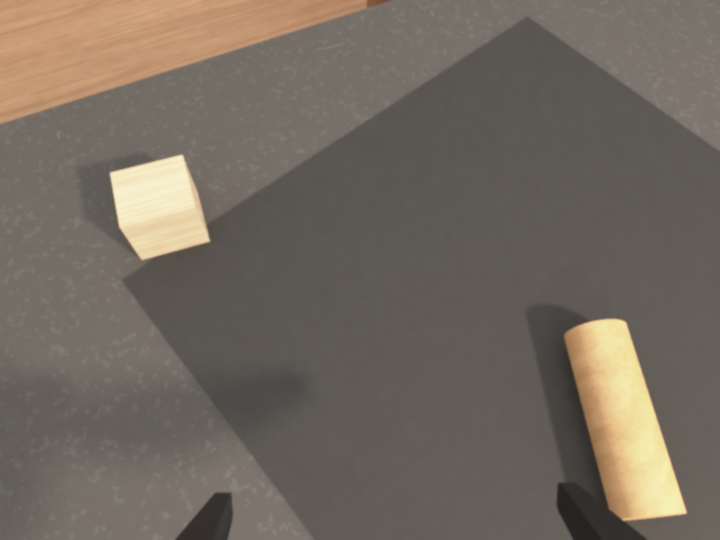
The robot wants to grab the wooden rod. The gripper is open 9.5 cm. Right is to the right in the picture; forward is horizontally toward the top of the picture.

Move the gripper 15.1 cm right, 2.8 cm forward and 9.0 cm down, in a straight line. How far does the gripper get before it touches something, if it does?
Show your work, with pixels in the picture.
Path of the gripper's tip: [396, 498] to [708, 453]
Height above the table: 9.7 cm to 0.7 cm
After 17.1 cm, a finger hits the wooden rod at [597, 450].
Answer: About 17.1 cm

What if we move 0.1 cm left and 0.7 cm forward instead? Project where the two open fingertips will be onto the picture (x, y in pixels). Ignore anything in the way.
[230, 476] and [549, 467]

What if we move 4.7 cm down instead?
[255, 515] and [515, 507]

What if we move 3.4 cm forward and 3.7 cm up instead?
[220, 349] and [582, 341]
